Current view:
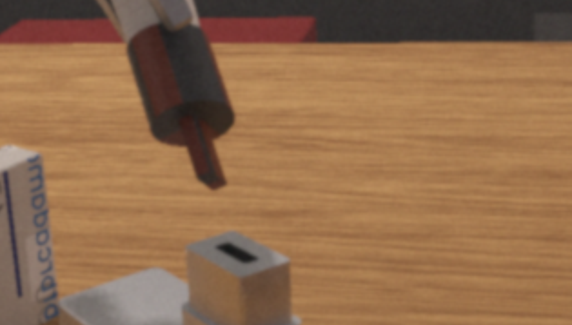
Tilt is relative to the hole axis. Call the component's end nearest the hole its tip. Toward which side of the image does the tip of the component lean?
Right

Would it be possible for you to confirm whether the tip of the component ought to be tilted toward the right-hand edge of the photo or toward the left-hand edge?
It ought to be tilted toward the left-hand edge.

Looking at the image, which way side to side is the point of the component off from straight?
Right

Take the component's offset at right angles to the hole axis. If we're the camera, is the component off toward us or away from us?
toward us

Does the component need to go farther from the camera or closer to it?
Farther from the camera, by 4 mm.

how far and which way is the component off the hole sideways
4 mm left

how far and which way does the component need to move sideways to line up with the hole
4 mm right

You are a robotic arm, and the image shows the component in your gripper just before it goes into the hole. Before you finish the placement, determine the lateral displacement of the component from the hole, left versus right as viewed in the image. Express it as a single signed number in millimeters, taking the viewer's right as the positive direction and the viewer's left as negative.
-4 mm

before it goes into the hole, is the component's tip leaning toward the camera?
yes

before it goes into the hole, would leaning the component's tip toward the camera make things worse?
yes

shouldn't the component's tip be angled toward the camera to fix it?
no
